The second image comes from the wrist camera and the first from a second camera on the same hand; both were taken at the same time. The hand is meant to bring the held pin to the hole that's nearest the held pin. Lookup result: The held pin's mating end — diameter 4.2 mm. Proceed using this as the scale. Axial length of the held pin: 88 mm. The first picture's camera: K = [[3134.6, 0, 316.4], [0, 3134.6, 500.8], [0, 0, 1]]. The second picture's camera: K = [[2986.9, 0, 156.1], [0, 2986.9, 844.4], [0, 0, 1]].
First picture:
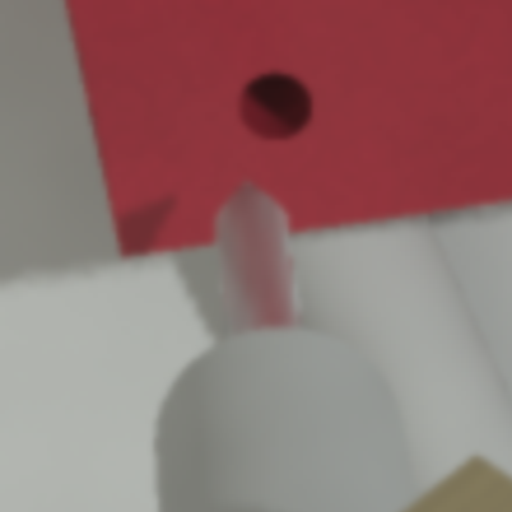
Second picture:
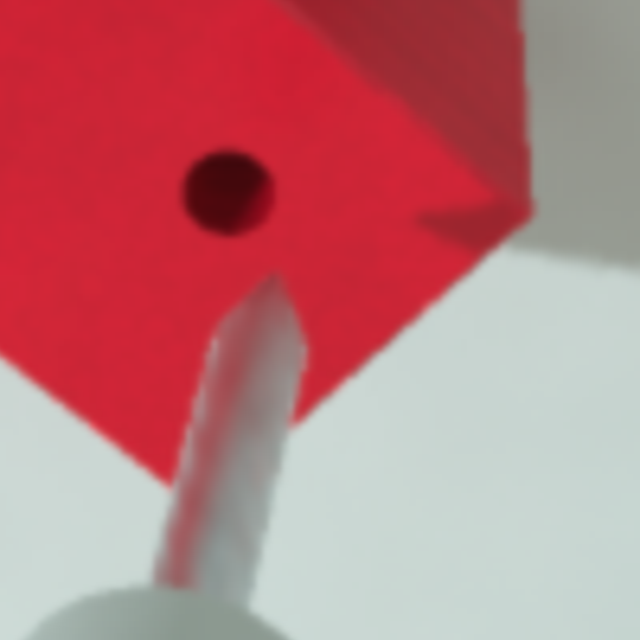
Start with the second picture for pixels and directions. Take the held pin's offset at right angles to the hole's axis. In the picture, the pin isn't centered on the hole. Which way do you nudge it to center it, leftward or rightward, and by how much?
Leftward, 2.5 mm
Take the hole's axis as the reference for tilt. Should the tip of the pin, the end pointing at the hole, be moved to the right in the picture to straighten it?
No
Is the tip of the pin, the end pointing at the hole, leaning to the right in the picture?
Yes
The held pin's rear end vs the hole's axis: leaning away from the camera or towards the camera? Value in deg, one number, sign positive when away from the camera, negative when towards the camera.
-0.5
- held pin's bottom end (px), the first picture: [245, 185]
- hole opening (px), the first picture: [275, 106]
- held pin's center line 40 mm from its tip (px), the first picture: [287, 502]
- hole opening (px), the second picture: [228, 193]
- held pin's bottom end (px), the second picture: [276, 276]
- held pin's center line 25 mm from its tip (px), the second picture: [198, 593]
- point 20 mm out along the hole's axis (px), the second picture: [206, 426]
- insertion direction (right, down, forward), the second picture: [0.07, -0.66, 0.75]
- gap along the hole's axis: 7.1 mm
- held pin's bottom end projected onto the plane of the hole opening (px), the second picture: [281, 199]
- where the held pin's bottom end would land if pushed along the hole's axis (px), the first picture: [247, 134]
